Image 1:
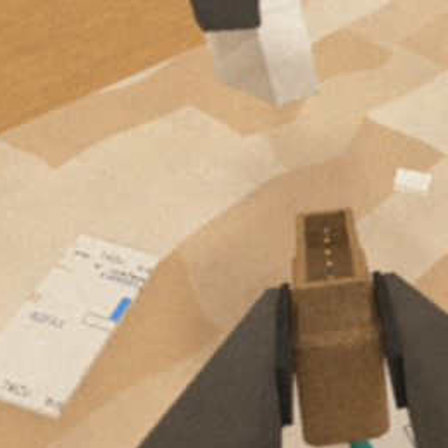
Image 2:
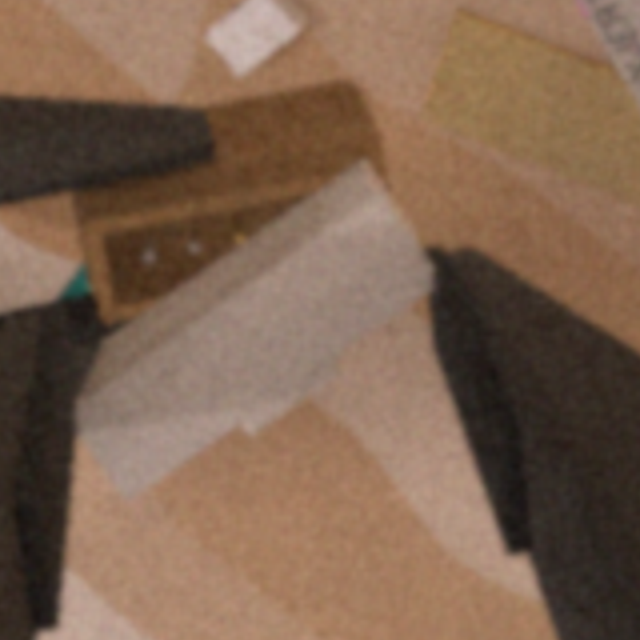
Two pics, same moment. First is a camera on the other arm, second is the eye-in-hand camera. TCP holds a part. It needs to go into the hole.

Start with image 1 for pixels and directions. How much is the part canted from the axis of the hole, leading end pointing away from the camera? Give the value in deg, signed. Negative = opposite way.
4
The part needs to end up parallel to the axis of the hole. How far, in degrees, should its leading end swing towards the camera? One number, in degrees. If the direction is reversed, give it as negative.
4
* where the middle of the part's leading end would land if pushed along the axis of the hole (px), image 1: [284, 244]
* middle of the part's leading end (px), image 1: [266, 87]
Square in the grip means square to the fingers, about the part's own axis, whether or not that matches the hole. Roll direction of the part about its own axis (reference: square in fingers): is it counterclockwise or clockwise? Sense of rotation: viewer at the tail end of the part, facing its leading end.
counterclockwise
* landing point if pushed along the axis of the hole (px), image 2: [242, 173]
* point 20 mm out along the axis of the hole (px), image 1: [314, 119]
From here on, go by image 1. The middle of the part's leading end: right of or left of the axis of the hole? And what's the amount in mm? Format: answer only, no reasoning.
left, 7 mm
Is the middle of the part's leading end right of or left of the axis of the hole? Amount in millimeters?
left, 7 mm
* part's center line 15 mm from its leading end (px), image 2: [253, 347]
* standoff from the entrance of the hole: 25 mm
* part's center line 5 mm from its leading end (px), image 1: [257, 55]
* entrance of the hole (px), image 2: [240, 244]
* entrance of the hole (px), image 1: [327, 242]
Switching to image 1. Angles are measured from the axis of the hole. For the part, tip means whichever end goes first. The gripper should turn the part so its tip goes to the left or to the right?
So the tip goes to the left.
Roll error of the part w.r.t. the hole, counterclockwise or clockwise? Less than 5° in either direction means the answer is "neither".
counterclockwise
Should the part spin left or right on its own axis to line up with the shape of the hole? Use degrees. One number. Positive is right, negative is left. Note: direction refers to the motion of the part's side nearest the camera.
-25
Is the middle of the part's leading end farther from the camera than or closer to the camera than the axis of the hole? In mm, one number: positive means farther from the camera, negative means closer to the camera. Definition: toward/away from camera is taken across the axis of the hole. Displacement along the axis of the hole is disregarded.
2
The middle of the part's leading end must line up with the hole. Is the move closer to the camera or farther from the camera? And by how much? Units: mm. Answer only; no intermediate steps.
closer, 2 mm
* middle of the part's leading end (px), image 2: [259, 284]
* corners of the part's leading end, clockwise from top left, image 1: [219, 83], [256, 69], [321, 92], [278, 108]
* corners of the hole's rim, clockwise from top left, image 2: [100, 234], [365, 182], [377, 255], [115, 307]
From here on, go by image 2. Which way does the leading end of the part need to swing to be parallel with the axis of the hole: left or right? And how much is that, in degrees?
left, 4°
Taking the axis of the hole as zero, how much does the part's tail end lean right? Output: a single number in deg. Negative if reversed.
-4
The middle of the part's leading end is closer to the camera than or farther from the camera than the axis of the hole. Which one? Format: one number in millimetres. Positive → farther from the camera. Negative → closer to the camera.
-7
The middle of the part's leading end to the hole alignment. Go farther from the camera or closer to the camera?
farther
